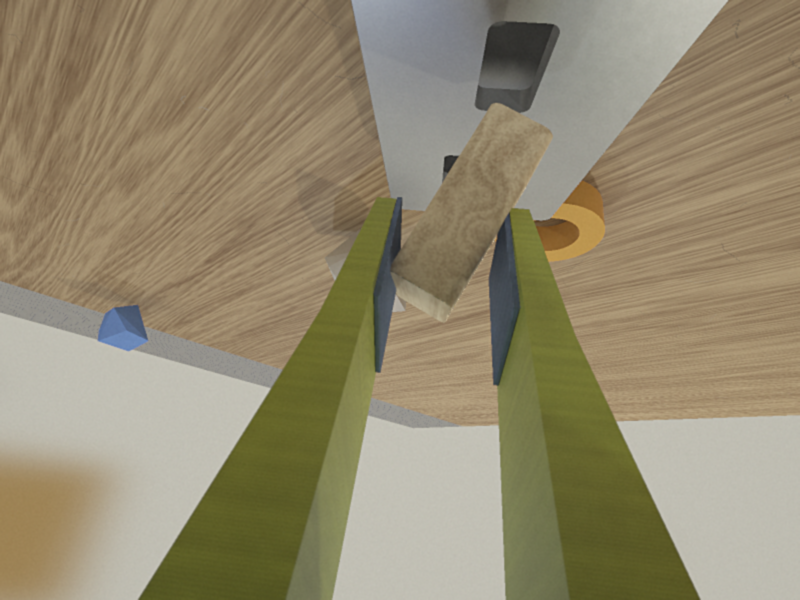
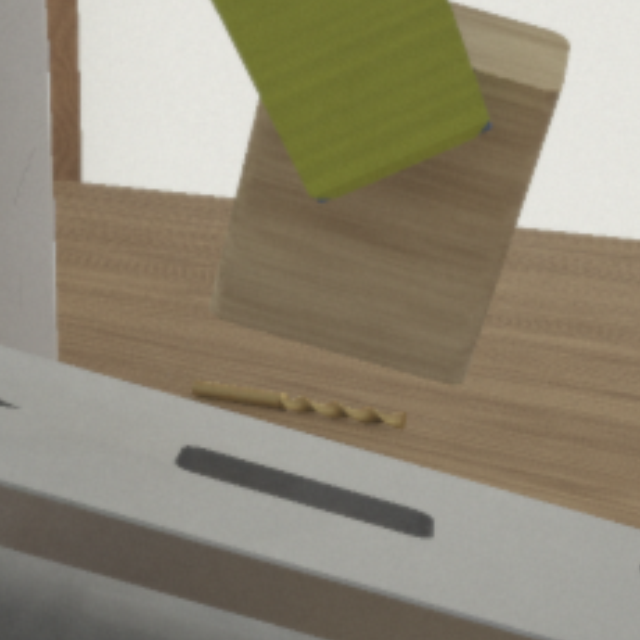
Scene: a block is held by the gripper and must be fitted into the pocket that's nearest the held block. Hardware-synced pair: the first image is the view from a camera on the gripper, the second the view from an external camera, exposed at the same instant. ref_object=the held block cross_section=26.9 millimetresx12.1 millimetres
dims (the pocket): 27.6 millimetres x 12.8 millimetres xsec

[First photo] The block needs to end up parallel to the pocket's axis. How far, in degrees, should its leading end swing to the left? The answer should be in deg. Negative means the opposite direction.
+25
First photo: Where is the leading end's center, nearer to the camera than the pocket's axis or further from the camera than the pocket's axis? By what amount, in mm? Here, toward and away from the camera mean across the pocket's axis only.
Nearer, 1.1 mm
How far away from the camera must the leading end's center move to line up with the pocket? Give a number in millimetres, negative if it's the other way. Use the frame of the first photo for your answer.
+1.1
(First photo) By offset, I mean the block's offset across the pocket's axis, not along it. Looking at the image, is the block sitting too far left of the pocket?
No
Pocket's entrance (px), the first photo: (511,73)
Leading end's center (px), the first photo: (509,153)
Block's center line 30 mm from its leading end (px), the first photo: (430,281)
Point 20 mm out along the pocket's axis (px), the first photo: (504,164)
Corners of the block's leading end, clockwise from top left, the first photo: (492,98), (556,131), (522,194), (475,169)
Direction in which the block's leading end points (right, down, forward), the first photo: [0.52, -0.85, 0.10]
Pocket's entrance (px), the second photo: (306,491)
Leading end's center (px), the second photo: (343,320)
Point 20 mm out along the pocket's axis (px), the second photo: (359,306)
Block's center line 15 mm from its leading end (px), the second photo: (378,197)
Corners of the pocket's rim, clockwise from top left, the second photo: (184,442), (433,514), (433,542), (171,466)
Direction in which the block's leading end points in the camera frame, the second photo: [-0.22, 0.74, 0.64]
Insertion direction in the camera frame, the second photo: [-0.27, 0.93, 0.25]
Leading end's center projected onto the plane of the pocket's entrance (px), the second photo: (295,487)
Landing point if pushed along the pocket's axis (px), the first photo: (515,70)
